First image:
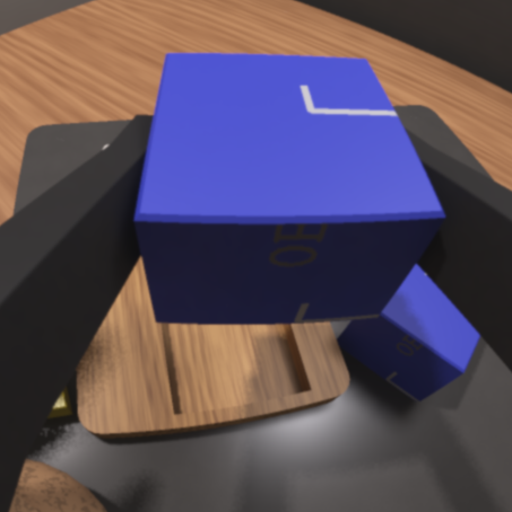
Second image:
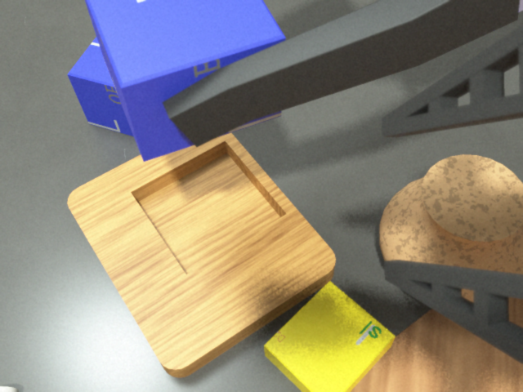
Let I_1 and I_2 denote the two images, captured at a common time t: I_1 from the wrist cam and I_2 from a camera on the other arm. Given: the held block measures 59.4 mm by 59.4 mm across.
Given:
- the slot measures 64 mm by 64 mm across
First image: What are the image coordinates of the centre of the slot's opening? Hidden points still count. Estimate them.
x=231, y=343
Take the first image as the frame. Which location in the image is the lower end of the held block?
x=263, y=236
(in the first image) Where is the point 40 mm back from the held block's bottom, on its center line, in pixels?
x=280, y=136
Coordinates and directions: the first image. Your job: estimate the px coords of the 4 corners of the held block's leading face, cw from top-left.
x=175, y=168, x=336, y=170, x=372, y=316, x=160, y=321
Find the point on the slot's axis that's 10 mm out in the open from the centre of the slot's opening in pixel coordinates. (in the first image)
x=234, y=335
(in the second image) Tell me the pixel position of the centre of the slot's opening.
x=207, y=202
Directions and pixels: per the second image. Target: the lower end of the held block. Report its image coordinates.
x=189, y=87
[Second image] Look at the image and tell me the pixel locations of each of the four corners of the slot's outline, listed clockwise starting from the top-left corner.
x=130, y=192, x=225, y=140, x=286, y=213, x=186, y=274
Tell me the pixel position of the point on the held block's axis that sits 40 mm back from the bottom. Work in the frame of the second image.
x=179, y=16
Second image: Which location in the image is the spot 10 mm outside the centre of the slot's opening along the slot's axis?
x=204, y=192
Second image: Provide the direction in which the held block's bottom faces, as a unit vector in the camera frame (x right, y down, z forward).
[-0.01, 0.50, 0.87]
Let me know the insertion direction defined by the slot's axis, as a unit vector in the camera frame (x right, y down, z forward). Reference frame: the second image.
[0.04, 0.55, 0.83]
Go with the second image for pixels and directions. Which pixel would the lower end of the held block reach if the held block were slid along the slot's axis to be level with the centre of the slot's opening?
x=213, y=204
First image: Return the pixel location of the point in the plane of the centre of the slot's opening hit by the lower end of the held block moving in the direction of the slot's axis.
x=226, y=349
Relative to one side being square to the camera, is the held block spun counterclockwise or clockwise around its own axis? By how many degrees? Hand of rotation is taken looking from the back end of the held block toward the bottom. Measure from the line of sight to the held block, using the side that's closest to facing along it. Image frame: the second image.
Counterclockwise, 13°
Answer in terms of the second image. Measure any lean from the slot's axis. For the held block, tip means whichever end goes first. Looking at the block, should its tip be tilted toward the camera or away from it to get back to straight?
toward
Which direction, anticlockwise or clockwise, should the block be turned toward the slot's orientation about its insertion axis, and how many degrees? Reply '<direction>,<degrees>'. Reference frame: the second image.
anticlockwise,11
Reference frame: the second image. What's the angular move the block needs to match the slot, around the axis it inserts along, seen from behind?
11 degrees counterclockwise
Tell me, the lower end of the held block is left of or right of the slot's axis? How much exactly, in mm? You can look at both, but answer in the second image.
Right, 3.4 mm
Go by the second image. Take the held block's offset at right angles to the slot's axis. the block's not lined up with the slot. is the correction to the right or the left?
to the left
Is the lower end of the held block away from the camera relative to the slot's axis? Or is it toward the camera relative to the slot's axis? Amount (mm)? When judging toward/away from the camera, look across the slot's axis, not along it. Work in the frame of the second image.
Toward, 1.8 mm
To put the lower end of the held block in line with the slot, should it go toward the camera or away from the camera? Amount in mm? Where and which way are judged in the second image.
Away, 1.8 mm
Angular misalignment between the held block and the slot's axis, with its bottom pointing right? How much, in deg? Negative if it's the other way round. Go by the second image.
-2
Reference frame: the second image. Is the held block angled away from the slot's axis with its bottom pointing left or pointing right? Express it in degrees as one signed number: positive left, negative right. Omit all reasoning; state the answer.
2
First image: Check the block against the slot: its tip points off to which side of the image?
Right
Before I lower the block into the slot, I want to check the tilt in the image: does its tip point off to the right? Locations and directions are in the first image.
Yes
